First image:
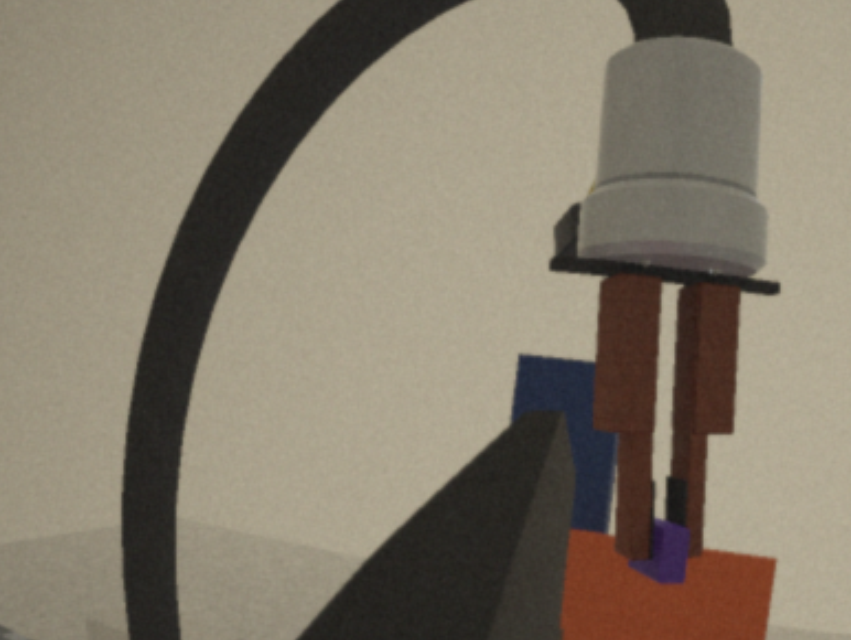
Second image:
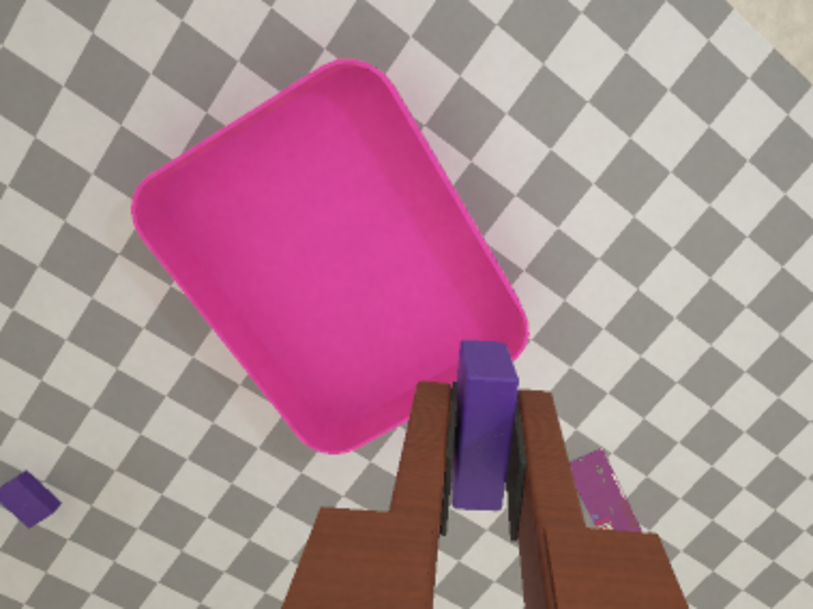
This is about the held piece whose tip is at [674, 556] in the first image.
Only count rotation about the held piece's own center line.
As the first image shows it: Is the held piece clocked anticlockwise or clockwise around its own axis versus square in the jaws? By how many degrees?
5.1° clockwise
